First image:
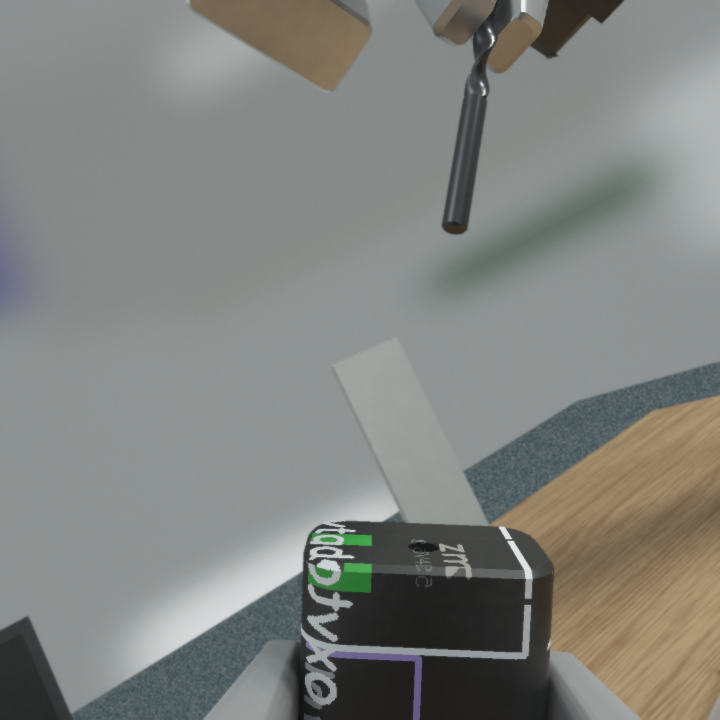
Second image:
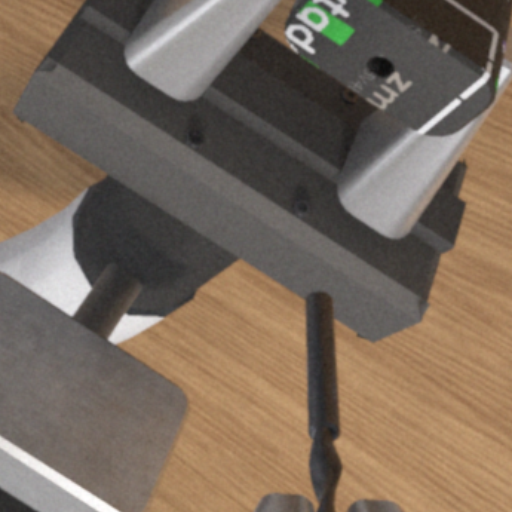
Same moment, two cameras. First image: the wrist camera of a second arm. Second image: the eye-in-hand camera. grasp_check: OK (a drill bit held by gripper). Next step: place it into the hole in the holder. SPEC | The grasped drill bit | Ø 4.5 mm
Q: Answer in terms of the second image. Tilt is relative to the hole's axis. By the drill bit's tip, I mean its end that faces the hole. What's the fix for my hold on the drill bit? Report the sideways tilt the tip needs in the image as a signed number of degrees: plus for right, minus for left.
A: 14°
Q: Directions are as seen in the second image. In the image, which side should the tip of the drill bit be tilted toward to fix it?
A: Right
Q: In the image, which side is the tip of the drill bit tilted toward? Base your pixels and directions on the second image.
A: Left
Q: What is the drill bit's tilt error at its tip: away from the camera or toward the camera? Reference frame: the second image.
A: The tip is off by 13° away from the camera.
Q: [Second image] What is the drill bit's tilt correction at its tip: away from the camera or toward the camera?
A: The tip needs 13° toward the camera.
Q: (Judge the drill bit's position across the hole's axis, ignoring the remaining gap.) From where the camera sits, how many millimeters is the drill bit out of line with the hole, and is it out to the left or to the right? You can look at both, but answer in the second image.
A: 2.4 mm, to the right
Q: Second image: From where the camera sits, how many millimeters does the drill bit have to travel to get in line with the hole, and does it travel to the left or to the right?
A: 2.4 mm, to the left
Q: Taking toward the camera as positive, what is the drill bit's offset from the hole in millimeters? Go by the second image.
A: -2.0 mm
